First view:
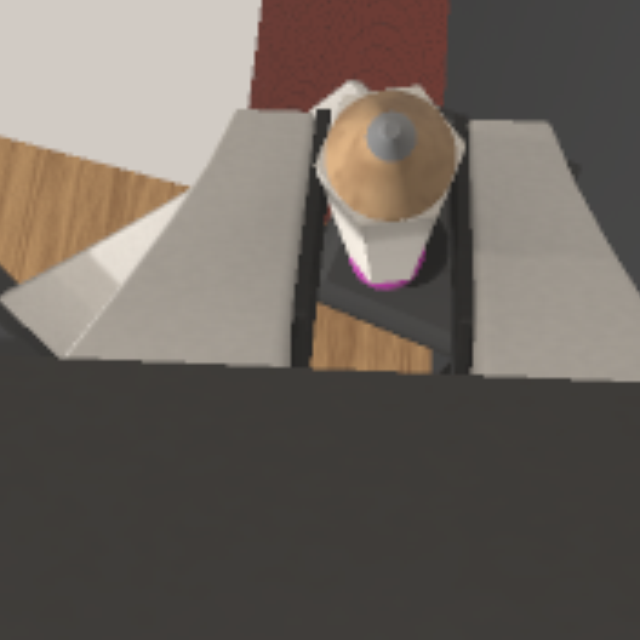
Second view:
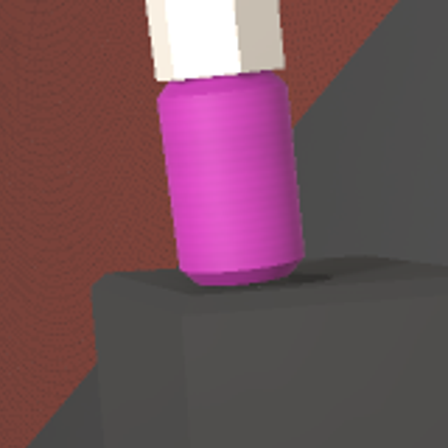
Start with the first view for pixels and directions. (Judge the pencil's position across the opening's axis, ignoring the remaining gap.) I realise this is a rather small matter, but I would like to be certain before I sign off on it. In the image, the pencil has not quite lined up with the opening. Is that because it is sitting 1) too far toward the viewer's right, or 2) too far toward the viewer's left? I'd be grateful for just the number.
2
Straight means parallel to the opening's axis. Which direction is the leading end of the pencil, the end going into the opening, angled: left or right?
right
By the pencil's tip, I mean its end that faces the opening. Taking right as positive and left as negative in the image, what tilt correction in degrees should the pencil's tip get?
-4.9°
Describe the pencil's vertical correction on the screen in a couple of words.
Move it up
